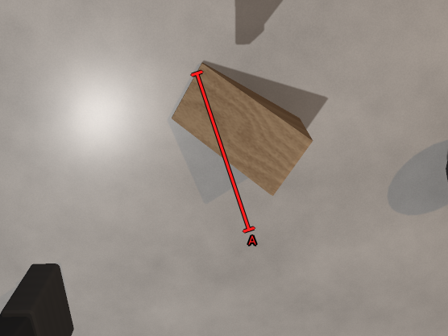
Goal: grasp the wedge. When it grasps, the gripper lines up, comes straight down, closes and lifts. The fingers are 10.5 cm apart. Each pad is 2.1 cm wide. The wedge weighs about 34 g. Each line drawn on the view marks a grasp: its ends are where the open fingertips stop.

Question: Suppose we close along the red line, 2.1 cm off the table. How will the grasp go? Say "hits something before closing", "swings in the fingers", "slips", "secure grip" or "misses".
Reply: slips
